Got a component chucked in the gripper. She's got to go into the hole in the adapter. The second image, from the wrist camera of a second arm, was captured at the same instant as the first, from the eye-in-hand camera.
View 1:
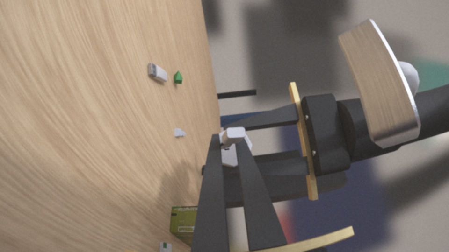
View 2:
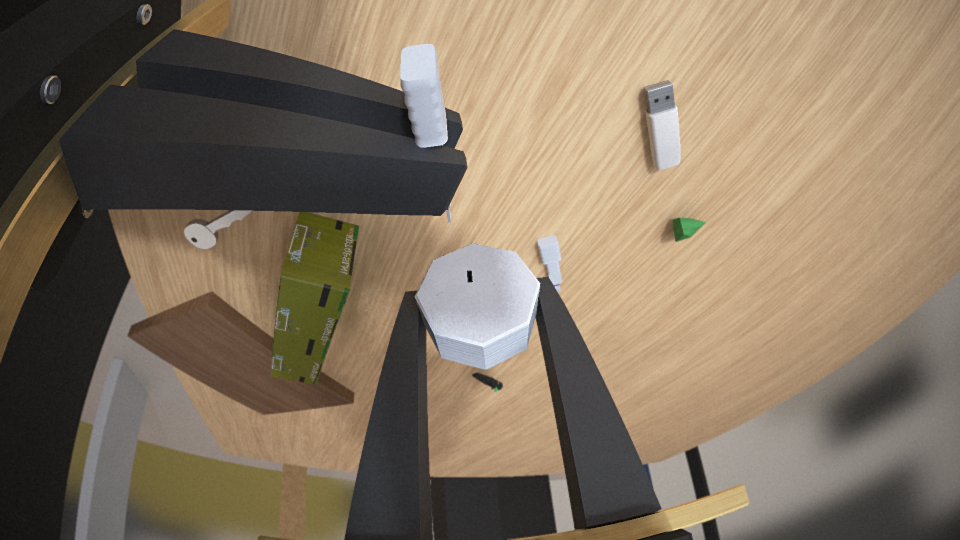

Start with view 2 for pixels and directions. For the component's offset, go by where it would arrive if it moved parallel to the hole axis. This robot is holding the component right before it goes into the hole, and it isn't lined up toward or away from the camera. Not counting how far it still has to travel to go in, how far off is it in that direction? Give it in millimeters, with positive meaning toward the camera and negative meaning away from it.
-3.0 mm
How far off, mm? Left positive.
3.3 mm
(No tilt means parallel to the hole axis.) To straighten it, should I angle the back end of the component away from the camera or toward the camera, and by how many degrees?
Away from the camera, 13 degrees
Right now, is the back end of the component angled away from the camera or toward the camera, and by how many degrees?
Toward the camera, 13 degrees
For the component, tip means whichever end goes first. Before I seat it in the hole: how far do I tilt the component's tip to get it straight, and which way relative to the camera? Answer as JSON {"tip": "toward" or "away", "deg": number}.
{"tip": "toward", "deg": 13}
